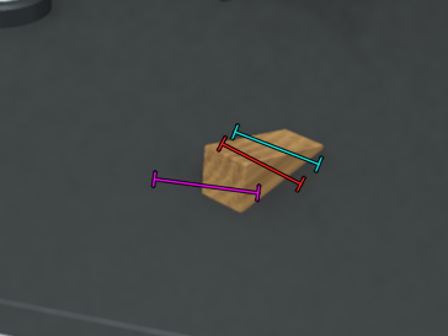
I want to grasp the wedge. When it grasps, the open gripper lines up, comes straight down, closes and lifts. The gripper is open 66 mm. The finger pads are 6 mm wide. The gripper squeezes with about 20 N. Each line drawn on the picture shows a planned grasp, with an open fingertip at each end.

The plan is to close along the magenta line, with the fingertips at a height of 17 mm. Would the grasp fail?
Yes
